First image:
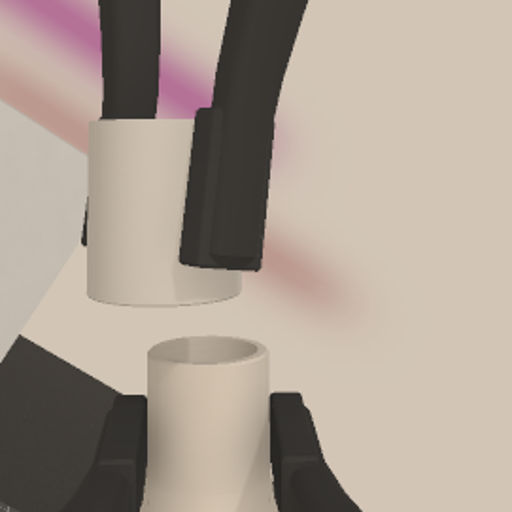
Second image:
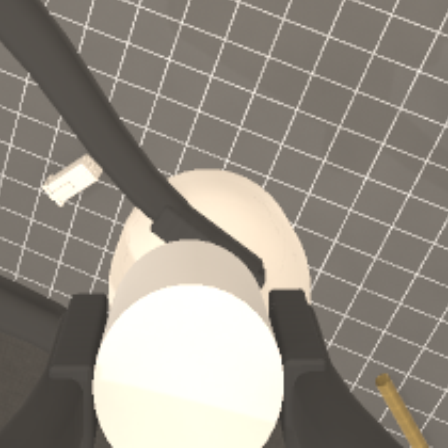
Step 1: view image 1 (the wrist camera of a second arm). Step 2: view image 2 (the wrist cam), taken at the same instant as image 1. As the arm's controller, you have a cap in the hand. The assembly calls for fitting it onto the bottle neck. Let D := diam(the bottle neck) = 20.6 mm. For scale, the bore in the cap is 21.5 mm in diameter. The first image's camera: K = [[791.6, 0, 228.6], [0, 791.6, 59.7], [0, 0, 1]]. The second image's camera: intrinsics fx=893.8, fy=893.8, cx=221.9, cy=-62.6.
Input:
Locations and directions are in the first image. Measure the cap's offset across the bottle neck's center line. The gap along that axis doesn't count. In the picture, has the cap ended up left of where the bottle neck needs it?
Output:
Yes
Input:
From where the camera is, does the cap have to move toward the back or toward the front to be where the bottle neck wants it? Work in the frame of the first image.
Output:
back
